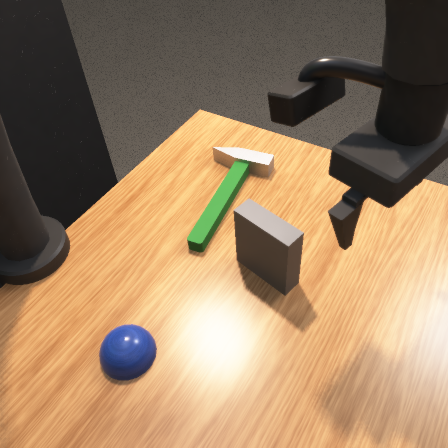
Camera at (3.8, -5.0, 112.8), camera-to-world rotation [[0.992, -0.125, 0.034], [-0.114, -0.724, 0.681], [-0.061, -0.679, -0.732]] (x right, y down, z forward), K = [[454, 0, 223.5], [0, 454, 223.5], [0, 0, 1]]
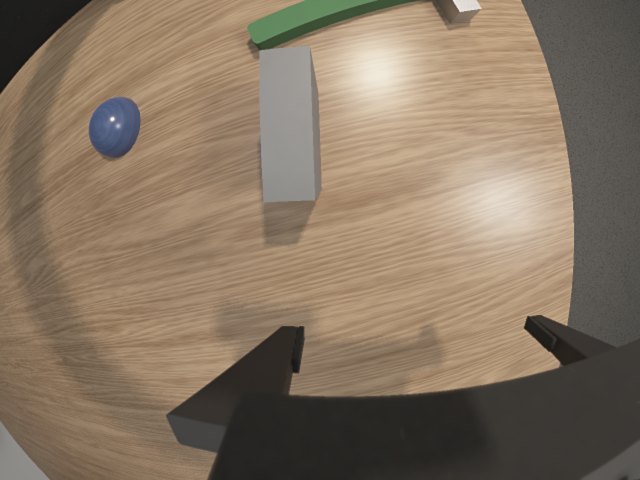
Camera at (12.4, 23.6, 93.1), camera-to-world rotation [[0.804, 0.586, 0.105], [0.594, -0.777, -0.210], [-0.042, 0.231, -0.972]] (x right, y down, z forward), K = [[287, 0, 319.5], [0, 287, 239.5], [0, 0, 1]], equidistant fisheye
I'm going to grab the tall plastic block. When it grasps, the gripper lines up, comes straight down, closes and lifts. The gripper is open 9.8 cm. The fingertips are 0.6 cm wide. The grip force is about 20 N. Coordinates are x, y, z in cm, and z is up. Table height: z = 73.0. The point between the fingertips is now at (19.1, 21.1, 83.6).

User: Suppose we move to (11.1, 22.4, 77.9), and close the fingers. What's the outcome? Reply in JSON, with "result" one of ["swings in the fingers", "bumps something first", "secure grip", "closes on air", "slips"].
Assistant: {"result": "secure grip"}

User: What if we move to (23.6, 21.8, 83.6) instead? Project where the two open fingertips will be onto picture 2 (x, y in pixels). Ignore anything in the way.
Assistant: (400, 373) and (566, 347)

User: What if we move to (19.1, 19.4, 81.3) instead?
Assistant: (288, 331) and (479, 326)

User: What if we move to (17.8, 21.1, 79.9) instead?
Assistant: (290, 279) and (476, 279)

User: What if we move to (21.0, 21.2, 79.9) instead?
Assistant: (342, 312) and (507, 305)
